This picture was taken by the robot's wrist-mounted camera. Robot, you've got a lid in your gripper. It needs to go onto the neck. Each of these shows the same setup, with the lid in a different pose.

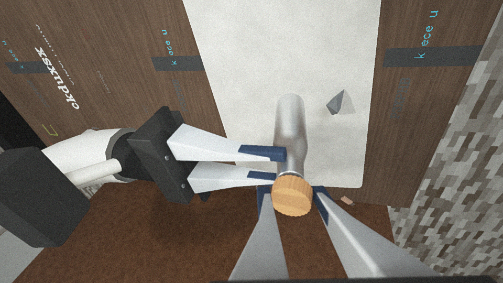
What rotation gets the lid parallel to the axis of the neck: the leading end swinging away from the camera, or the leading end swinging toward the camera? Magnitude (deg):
2° toward
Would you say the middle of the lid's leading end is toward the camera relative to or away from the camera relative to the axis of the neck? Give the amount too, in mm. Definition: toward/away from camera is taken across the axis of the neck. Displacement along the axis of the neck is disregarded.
1.0 mm away
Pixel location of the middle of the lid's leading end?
(292, 189)
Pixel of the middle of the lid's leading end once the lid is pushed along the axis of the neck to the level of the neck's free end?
(292, 182)

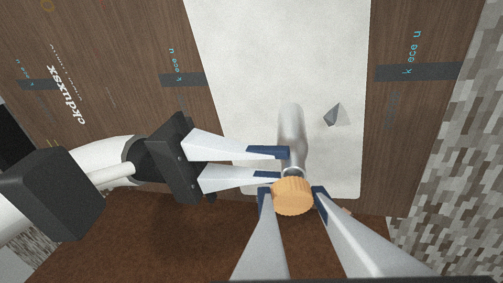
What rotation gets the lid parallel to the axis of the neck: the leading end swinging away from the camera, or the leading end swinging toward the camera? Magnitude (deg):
6° away
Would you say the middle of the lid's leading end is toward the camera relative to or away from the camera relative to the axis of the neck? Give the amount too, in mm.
8.7 mm toward
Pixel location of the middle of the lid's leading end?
(290, 189)
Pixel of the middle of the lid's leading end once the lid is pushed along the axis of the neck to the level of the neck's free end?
(289, 168)

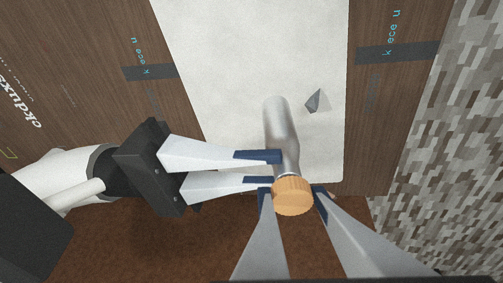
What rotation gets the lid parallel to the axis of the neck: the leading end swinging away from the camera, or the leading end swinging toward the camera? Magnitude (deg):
0°
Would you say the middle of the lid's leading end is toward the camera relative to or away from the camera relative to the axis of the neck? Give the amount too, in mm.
0.1 mm toward
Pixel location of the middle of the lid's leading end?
(290, 189)
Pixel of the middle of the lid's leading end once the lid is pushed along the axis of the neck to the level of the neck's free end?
(288, 182)

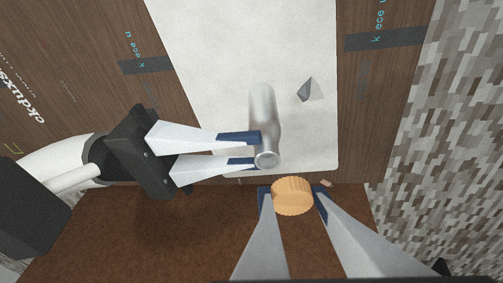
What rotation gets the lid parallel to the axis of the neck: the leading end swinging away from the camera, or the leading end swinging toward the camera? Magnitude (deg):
0°
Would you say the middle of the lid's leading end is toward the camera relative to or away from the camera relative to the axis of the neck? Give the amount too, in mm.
5.5 mm away
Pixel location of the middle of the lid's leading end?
(290, 189)
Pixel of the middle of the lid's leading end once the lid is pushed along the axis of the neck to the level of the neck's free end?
(285, 164)

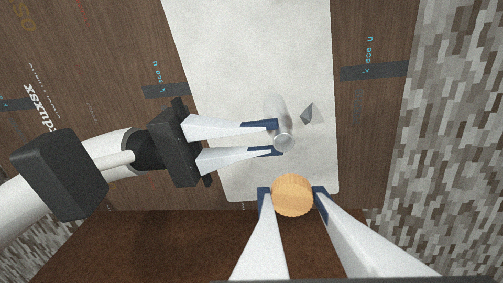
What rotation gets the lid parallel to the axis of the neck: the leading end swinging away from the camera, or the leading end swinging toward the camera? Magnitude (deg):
4° toward
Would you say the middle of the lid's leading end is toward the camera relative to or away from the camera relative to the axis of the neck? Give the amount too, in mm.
1.8 mm away
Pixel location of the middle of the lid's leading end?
(291, 189)
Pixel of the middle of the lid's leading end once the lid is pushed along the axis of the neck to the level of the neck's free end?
(280, 145)

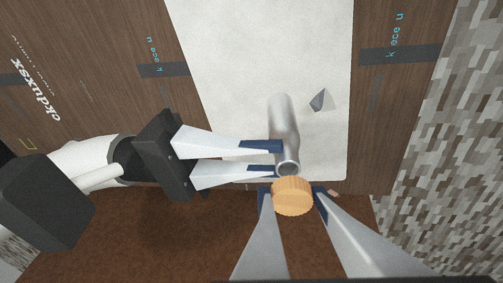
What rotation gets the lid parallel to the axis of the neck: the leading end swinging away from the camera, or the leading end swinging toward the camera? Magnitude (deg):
2° toward
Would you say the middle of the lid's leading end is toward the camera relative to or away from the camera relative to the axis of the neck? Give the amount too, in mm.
5.9 mm toward
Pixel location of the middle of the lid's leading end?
(290, 189)
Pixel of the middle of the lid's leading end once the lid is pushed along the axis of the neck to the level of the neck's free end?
(287, 164)

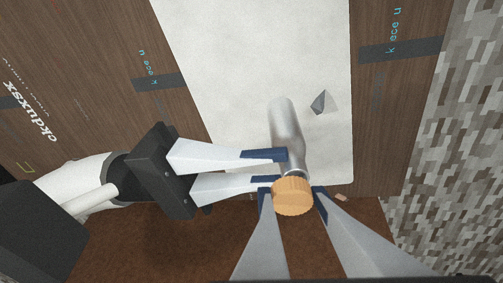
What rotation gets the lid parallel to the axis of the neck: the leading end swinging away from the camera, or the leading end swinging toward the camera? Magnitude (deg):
2° away
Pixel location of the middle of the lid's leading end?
(290, 189)
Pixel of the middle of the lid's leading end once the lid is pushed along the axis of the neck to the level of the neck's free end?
(288, 180)

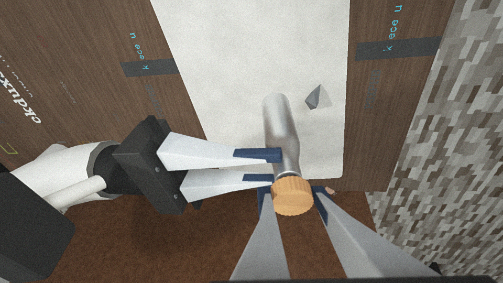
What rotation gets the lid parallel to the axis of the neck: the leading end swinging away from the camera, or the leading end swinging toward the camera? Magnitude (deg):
0°
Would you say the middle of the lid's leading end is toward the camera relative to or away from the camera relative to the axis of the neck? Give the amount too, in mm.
0.0 mm
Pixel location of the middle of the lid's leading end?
(290, 189)
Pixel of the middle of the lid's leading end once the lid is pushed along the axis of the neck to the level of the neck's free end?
(288, 181)
